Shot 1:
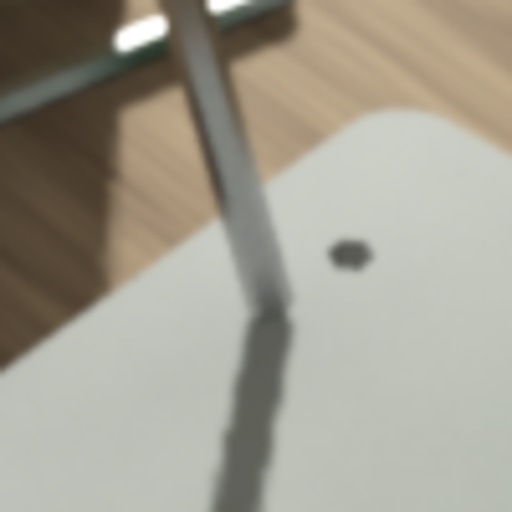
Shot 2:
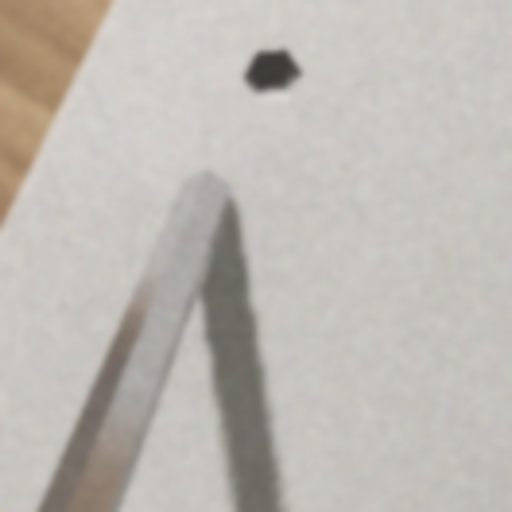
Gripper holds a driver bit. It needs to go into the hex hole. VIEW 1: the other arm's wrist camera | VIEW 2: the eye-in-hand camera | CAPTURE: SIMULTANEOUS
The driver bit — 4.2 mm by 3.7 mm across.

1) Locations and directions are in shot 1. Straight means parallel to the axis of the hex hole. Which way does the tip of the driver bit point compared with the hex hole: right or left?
Right

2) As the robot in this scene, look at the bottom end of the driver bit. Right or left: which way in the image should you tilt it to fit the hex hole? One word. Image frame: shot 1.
left

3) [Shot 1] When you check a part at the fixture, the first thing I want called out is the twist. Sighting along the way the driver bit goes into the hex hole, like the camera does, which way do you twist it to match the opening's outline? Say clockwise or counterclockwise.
clockwise

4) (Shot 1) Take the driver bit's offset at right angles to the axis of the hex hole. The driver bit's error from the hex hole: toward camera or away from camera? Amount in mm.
Toward camera, 8 mm.

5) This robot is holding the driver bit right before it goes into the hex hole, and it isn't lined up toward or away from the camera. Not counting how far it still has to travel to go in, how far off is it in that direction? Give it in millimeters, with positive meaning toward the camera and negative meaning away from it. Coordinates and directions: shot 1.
+8 mm

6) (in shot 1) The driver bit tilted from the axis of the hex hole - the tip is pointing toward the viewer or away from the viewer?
away
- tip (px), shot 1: (271, 307)
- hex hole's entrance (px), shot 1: (350, 254)
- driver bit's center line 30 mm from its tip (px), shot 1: (199, 54)
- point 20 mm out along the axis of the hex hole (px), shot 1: (352, 83)
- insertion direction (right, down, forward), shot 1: [0.04, 0.72, 0.70]
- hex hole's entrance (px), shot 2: (272, 75)
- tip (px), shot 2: (207, 192)
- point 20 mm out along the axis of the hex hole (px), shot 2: (288, 162)
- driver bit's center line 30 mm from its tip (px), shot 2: (123, 401)
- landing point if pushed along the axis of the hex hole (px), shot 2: (207, 190)
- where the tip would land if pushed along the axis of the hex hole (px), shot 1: (271, 311)
